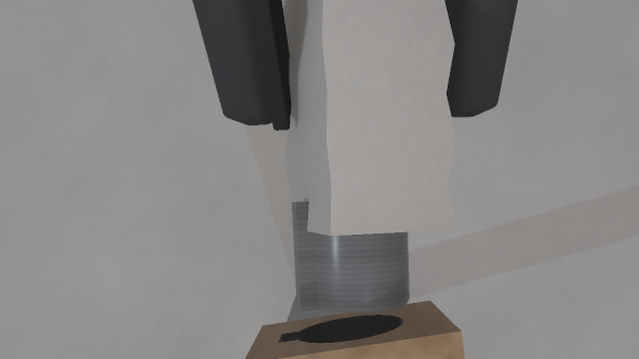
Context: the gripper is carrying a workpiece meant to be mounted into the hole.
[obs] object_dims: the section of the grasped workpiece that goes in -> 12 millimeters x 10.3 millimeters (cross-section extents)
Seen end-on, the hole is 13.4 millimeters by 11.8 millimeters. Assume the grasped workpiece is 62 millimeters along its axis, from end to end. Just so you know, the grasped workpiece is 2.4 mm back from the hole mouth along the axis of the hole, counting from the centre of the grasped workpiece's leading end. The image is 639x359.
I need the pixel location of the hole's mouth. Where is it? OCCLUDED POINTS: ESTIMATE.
(349, 327)
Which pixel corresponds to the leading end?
(361, 304)
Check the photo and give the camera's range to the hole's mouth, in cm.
6.5 cm
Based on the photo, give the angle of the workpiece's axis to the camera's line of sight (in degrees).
80°
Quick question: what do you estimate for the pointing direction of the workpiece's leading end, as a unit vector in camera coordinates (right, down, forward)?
[0.04, 0.99, 0.11]
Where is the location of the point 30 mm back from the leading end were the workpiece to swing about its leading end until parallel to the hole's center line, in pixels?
(320, 14)
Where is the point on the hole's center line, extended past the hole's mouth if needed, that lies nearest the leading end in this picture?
(346, 306)
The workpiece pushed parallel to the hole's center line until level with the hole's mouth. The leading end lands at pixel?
(364, 325)
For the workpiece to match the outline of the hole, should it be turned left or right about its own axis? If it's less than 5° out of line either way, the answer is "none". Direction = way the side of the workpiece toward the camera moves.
left
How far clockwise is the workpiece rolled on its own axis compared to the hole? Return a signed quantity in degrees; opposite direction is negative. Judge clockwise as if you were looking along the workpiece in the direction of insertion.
-12
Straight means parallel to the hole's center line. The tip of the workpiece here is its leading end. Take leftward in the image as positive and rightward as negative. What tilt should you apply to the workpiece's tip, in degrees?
-6°
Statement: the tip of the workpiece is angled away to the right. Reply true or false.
false
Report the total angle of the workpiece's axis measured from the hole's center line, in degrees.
6°
